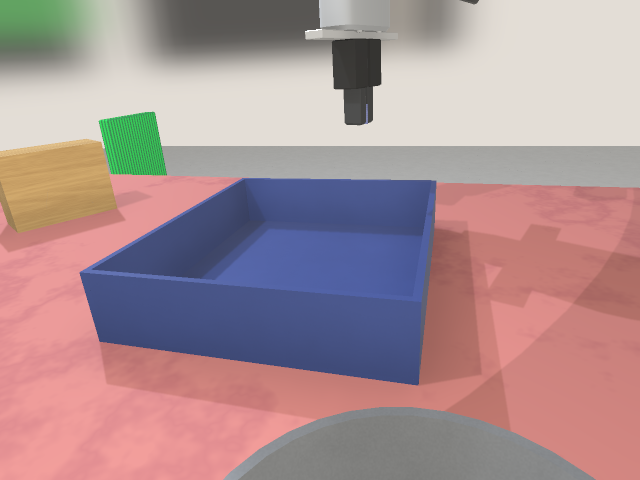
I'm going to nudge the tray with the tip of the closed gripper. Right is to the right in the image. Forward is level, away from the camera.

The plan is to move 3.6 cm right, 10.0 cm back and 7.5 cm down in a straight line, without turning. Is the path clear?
No
